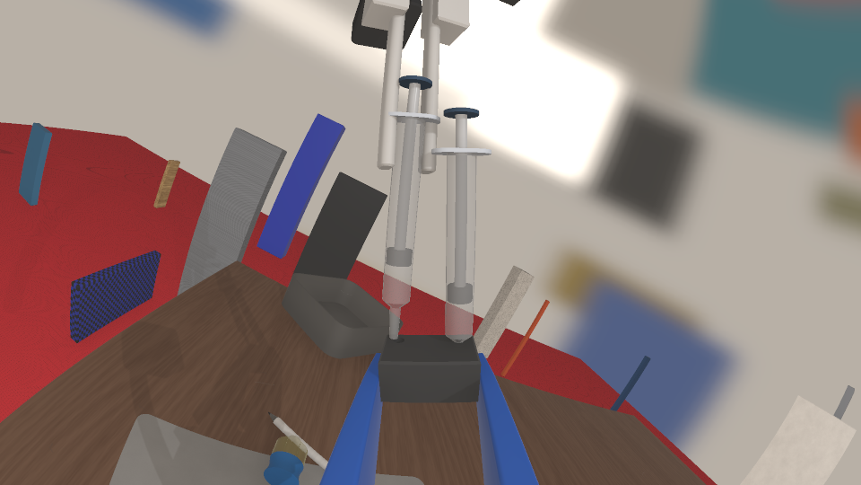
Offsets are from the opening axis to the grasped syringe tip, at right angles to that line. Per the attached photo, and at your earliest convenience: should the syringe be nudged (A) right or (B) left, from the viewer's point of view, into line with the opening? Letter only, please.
A
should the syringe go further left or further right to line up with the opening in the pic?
further right
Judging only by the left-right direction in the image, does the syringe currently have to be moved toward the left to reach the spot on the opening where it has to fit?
No
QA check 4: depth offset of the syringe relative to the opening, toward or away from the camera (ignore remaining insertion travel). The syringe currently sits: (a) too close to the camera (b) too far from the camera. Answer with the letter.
b
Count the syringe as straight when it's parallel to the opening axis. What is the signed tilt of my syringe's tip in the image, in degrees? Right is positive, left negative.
-5°
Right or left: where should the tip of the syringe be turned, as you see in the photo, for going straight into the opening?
right
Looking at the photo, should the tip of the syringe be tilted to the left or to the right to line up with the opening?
To the right.
